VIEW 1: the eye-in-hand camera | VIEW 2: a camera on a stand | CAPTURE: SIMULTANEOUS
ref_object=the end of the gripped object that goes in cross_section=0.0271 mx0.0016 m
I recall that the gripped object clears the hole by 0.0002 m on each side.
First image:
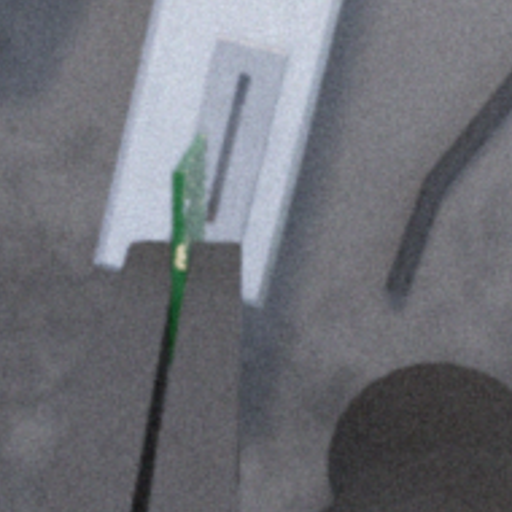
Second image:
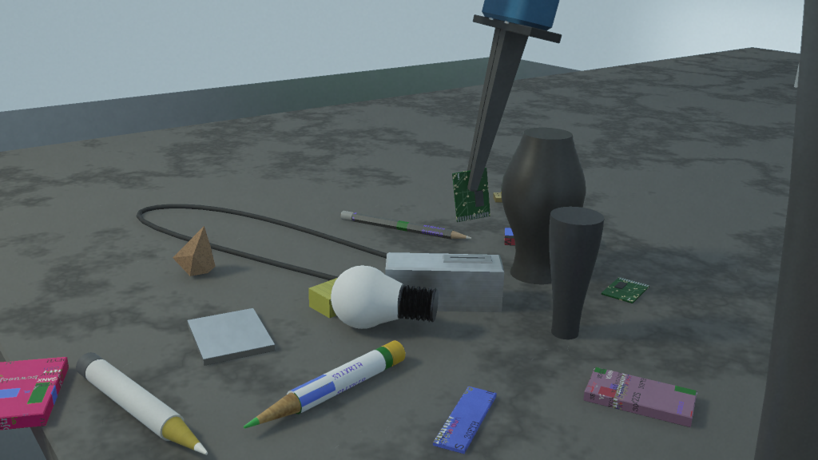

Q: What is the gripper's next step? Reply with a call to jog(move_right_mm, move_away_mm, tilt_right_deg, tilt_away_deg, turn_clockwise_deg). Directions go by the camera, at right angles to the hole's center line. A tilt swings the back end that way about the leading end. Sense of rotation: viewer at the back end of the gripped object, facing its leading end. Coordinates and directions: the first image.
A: jog(-0.2, -3.2, 0, 7, 13)
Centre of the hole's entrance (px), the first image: (227, 149)
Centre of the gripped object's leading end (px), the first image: (201, 224)
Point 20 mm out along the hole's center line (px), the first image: (215, 181)
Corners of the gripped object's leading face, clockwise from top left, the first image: (196, 133), (207, 133), (205, 315), (194, 315)
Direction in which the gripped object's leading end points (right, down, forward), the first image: [0.00, -0.02, 1.00]
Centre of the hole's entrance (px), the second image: (467, 257)
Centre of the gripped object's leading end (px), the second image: (473, 219)
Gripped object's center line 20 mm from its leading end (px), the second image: (471, 194)
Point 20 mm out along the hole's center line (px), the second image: (468, 234)
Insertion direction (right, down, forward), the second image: [-0.02, 0.93, 0.37]
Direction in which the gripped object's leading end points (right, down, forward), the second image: [0.11, 0.93, 0.35]
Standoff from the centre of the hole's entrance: 0.0328 m
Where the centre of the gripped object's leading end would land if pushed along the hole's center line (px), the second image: (471, 257)
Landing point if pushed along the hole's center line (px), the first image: (222, 166)
